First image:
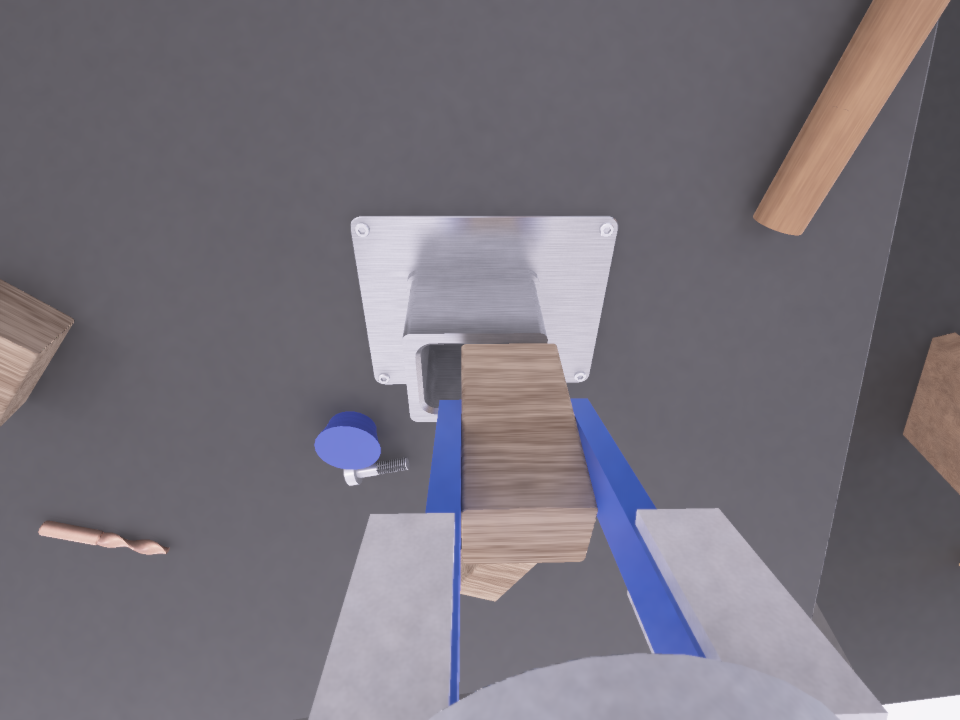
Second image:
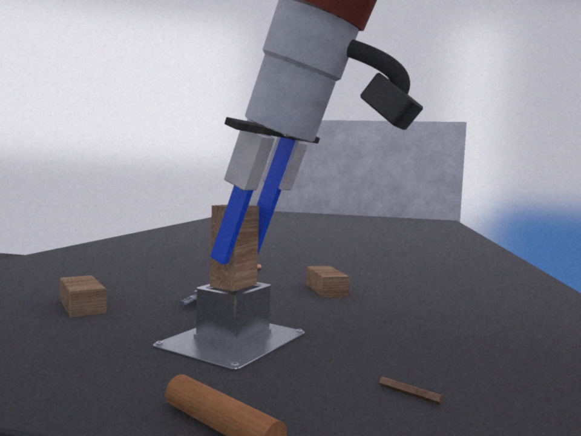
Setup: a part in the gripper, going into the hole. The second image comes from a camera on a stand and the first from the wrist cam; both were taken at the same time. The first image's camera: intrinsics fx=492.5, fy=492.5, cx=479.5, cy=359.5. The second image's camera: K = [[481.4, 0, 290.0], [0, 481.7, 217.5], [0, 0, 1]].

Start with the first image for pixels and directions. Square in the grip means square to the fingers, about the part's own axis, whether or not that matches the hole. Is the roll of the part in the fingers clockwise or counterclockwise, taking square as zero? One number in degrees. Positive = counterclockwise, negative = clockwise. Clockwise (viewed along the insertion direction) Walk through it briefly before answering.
Across its tip, its midline runs from [461, 371] to [553, 370]
Square in the fingers, that would run from [461, 371] to [553, 370]
So it's rolled about 0°
So: 0
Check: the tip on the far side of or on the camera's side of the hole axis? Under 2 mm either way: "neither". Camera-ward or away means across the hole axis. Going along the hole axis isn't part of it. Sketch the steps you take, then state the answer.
The first image: tip at [507, 371], hole at [474, 380]
The second image: tip at [233, 285], hole at [234, 286]
Let g be the gap along the axis, d the offset away from the first image's camera, and s the offset to the right in the first image
s ≈ 13.6 mm
In the first image it looks -3.2 mm out along the axis: 0.66 g + 0.75 d - 0.04 s = -3.2
In the second image it looks 0.9 mm out along the axis: 0.97 g + 0.12 d - 0.19 s = 0.9
Solving: g = 4.5 mm, d = -7.5 mm
So: camera's side
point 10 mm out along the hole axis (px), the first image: [475, 397]
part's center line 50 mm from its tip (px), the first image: [519, 471]
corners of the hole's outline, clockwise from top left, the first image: [419, 347], [530, 346], [524, 410], [424, 411]
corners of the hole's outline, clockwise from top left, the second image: [205, 287], [234, 279], [262, 284], [235, 293]
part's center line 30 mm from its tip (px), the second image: [234, 252]
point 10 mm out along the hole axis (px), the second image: [235, 275]
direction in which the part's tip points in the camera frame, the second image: [-0.04, 1.00, 0.09]
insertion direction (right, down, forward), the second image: [-0.04, 1.00, 0.08]
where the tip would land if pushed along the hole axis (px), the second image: [233, 290]
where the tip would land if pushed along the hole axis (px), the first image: [507, 364]
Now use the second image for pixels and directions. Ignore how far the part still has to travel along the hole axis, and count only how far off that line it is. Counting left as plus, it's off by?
0.9 mm
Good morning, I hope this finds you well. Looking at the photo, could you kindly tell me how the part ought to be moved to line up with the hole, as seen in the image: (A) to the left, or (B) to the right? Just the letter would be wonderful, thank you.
B
